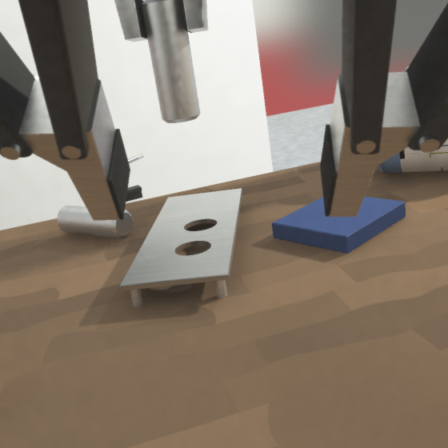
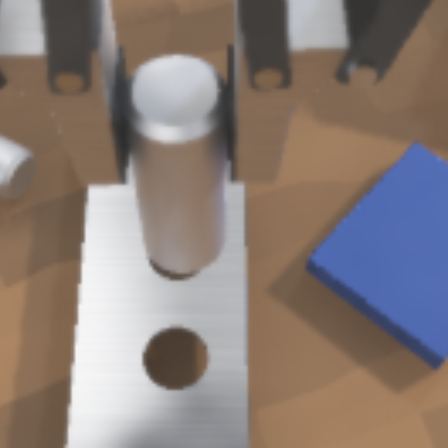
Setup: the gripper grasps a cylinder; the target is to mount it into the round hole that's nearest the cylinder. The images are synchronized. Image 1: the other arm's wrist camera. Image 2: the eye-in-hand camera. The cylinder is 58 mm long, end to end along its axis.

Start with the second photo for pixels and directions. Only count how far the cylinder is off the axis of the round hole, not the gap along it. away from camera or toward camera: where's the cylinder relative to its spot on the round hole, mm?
away from camera, 4.8 mm
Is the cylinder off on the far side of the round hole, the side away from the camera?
Yes
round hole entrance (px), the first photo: (192, 247)
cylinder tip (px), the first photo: (181, 119)
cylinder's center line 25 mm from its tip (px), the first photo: (173, 69)
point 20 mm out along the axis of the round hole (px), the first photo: (186, 213)
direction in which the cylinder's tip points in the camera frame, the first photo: [0.13, 0.92, 0.37]
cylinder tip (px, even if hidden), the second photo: (184, 239)
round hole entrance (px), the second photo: (175, 357)
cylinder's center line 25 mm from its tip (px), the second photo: (180, 185)
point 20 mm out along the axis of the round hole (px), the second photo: (172, 334)
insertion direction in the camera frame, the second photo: [0.03, 0.47, 0.88]
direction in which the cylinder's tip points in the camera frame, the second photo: [0.02, 0.48, 0.88]
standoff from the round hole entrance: 68.0 mm
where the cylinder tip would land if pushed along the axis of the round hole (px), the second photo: (193, 341)
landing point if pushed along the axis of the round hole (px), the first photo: (203, 243)
